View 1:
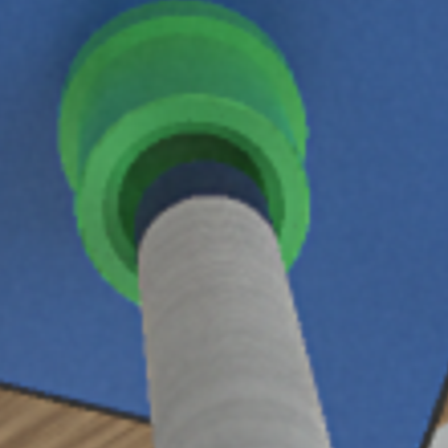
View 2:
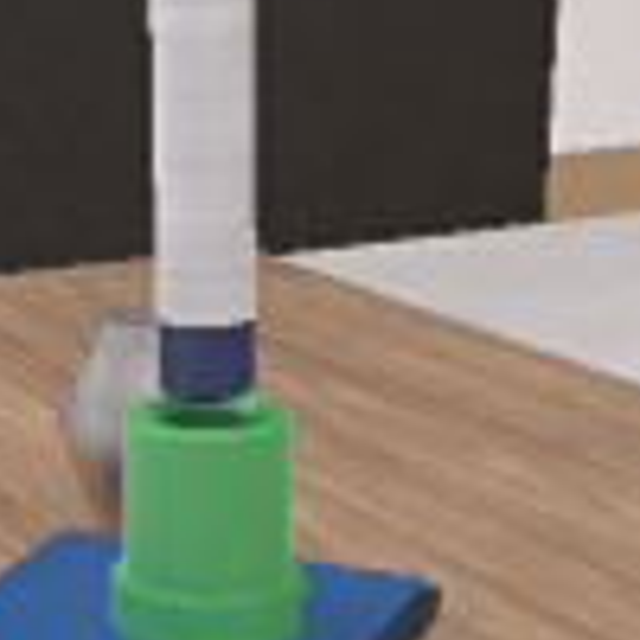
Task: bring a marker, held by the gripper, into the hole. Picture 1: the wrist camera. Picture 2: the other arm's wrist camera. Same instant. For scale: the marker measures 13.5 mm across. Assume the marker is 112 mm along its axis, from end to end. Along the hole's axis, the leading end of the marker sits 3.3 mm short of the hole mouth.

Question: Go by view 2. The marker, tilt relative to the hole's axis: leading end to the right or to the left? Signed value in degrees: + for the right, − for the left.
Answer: 1.3
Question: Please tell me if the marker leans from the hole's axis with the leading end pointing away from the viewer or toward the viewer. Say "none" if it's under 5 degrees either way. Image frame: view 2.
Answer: none
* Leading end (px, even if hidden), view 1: (202, 222)
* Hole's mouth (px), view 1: (194, 209)
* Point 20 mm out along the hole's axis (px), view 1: (204, 280)
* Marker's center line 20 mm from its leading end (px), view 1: (215, 300)
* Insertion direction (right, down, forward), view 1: [-0.11, -0.43, 0.90]
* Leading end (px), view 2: (207, 391)
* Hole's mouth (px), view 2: (208, 412)
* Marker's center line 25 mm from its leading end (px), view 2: (204, 218)
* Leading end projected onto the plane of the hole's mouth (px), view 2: (207, 413)
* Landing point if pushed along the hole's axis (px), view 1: (200, 211)
